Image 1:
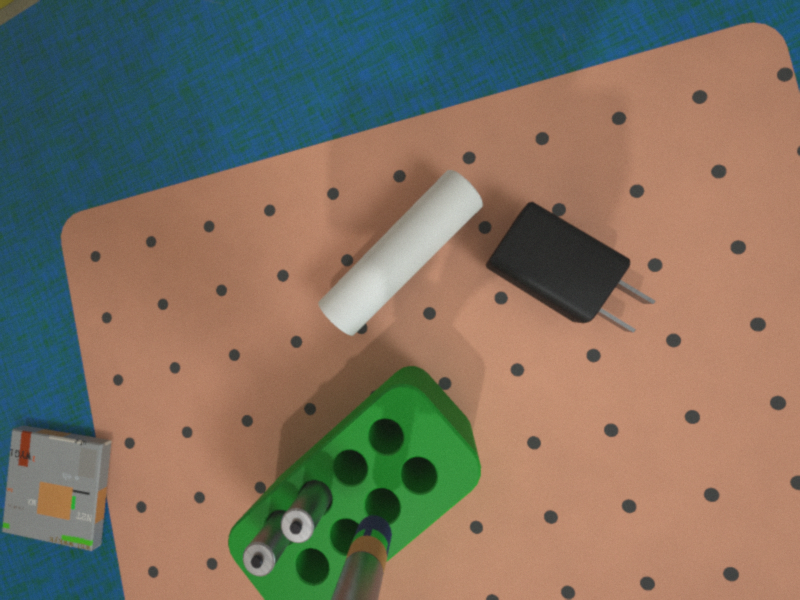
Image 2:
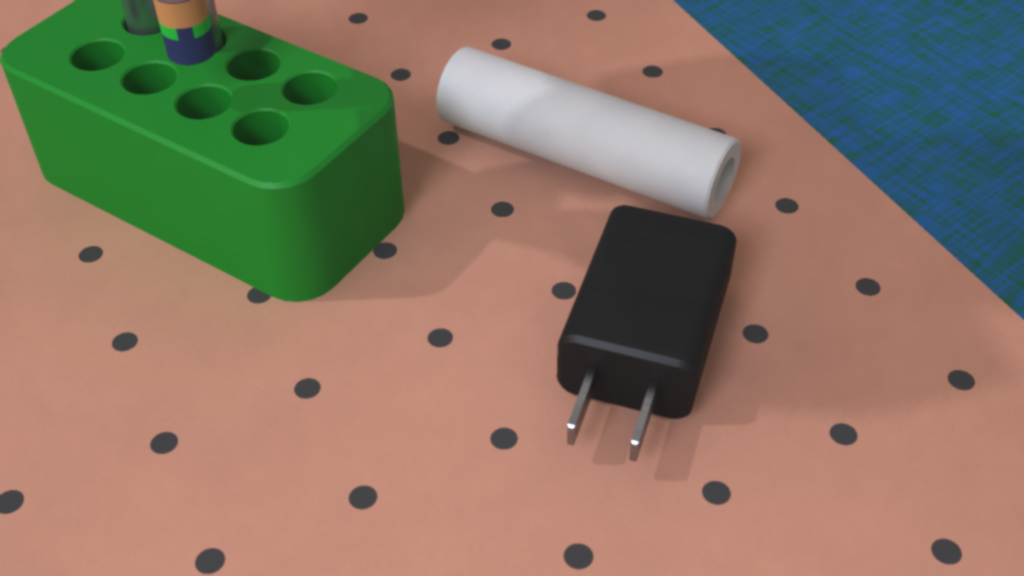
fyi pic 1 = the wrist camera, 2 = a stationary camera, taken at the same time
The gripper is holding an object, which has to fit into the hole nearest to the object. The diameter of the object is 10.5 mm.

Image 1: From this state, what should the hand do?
It's lined up and straight, so slide it straight in.

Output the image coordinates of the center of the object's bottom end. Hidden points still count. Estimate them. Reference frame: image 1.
[374, 532]

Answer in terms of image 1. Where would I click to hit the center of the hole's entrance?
[382, 506]

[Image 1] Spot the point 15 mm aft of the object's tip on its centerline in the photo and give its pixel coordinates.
[363, 570]

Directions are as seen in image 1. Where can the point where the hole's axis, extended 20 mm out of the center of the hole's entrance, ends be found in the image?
[369, 548]

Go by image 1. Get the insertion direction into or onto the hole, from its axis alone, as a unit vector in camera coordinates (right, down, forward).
[0.12, 0.01, 0.99]

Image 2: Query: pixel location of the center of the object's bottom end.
[192, 52]

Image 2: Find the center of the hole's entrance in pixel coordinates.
[203, 101]

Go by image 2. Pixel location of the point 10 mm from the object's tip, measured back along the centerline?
[182, 12]

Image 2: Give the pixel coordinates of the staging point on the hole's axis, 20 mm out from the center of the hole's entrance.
[185, 24]

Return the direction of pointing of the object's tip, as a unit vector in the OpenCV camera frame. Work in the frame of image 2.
[0.01, 0.69, 0.72]

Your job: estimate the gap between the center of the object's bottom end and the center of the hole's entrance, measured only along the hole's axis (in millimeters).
13

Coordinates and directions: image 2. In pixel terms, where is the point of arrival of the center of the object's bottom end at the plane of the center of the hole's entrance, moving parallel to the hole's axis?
[203, 101]

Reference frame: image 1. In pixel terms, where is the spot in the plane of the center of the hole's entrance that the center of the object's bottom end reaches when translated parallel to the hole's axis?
[382, 506]
